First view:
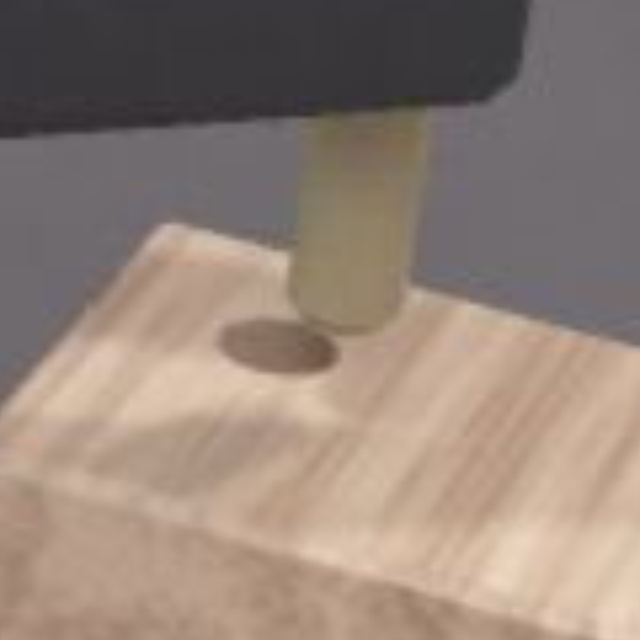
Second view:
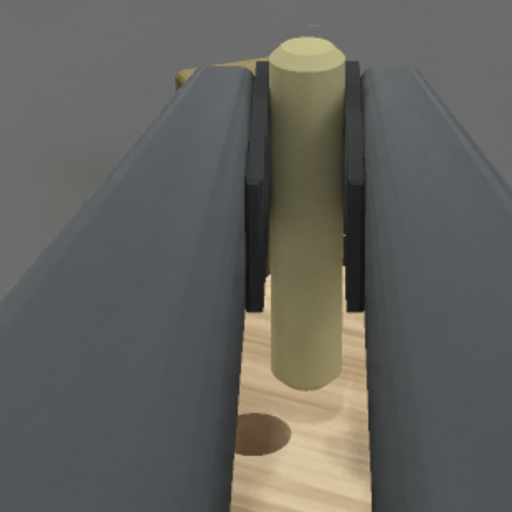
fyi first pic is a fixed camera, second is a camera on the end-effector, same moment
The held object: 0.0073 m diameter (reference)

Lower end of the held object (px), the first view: [341, 317]
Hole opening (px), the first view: [277, 347]
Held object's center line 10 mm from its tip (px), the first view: [363, 169]
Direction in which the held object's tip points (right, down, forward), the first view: [-0.13, 0.94, 0.31]
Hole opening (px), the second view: [253, 434]
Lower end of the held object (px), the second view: [306, 378]
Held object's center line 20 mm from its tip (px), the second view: [306, 203]
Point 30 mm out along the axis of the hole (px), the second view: [251, 168]
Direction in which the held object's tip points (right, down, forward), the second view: [0.00, 0.93, 0.36]
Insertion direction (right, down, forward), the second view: [0.00, 0.93, 0.36]
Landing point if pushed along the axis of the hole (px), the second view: [306, 419]
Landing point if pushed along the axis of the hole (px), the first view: [330, 390]
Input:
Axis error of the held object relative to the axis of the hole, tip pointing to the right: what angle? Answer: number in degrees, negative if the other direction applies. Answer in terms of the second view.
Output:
0
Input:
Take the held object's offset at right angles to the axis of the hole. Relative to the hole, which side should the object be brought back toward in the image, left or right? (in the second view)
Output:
Left
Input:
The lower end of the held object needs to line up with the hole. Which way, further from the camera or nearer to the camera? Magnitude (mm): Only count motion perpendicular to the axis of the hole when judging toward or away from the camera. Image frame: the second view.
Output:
2.6 mm nearer
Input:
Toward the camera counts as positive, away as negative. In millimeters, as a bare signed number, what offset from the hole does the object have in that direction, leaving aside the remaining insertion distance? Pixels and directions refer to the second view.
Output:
-2.6
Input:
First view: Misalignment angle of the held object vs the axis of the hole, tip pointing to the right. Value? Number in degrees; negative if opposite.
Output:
0
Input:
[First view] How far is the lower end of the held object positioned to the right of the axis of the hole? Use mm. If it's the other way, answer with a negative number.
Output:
3.6
